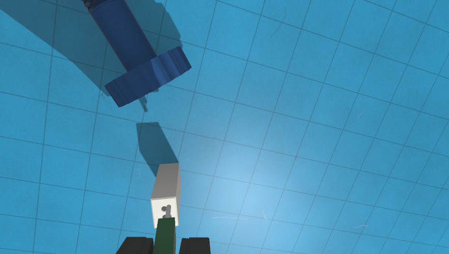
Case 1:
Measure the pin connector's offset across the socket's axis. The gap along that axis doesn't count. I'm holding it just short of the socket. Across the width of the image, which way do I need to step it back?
To the left.

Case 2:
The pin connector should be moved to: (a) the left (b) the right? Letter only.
a

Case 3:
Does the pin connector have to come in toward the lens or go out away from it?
out

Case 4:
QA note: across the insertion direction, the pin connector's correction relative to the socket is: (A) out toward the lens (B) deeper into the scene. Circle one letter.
B
